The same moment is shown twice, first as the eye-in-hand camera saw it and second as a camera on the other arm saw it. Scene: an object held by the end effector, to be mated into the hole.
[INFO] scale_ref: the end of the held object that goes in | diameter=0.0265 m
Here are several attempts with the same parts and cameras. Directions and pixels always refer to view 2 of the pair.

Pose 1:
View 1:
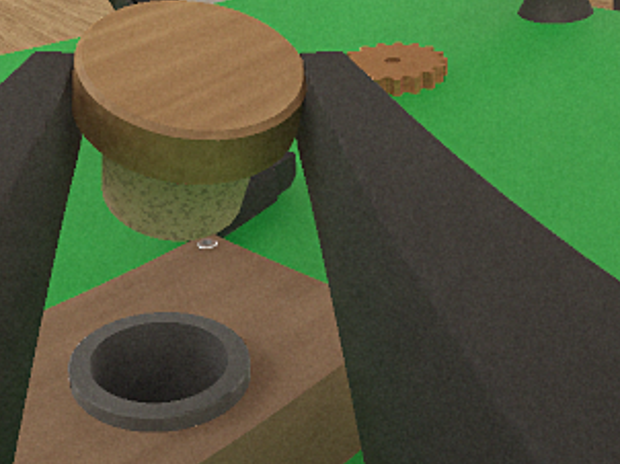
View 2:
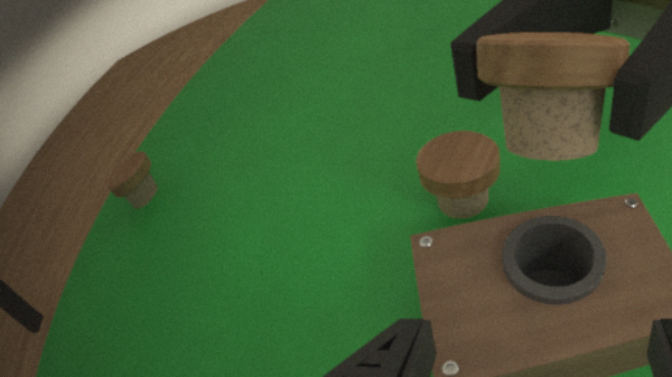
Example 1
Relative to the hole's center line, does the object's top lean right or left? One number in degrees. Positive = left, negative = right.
4

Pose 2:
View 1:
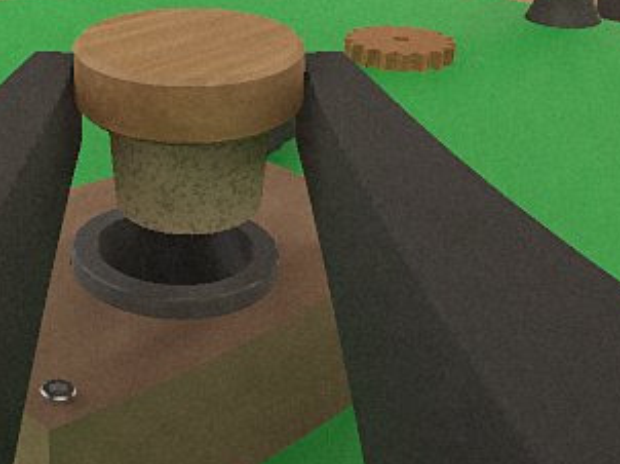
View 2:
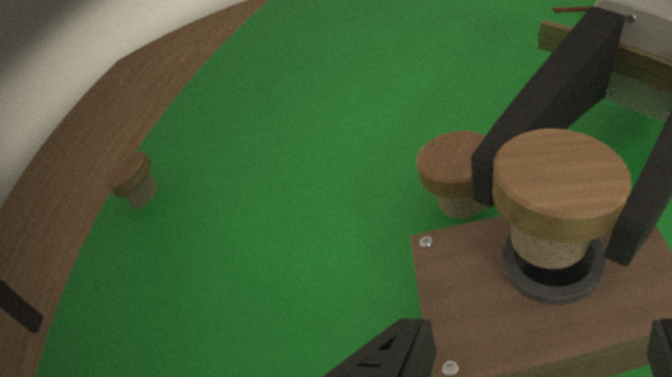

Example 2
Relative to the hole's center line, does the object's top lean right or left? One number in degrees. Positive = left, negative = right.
-4

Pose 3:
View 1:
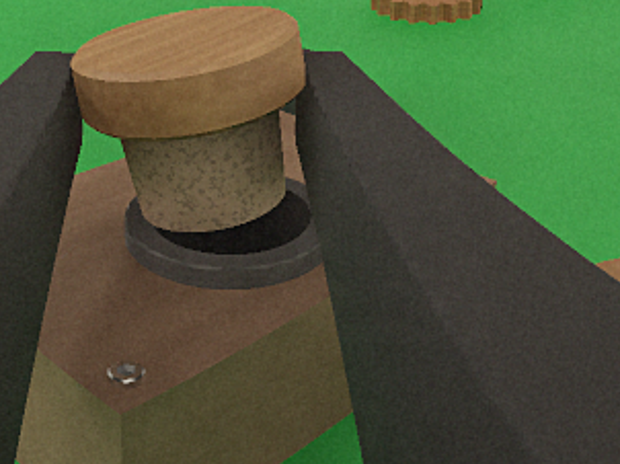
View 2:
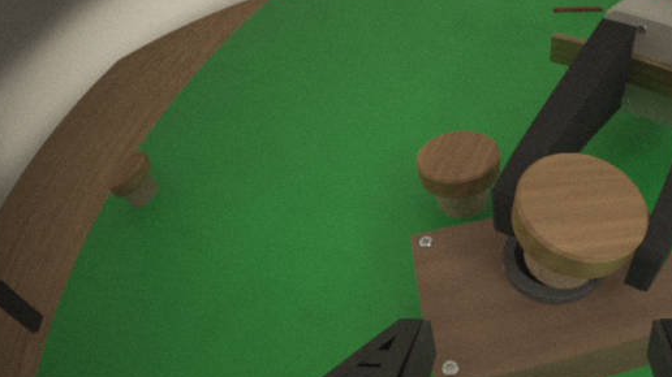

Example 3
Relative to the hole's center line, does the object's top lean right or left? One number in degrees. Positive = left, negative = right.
-8
